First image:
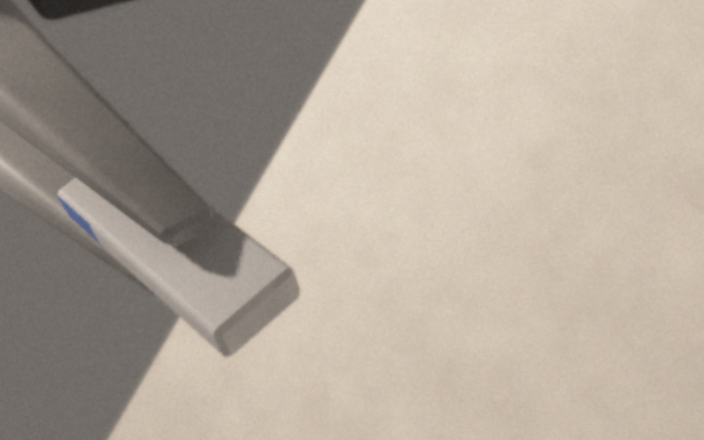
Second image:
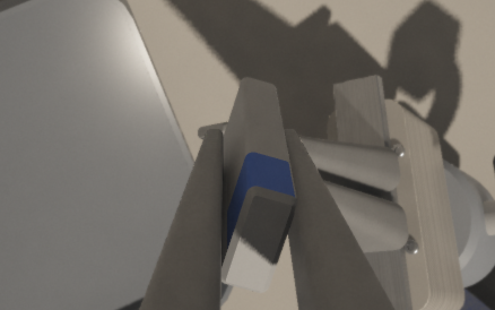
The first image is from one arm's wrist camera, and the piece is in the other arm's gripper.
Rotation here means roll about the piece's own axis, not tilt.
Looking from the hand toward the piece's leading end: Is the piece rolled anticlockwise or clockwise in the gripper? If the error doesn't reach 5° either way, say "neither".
Clockwise
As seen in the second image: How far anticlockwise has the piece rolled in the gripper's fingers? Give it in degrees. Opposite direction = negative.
-16.7
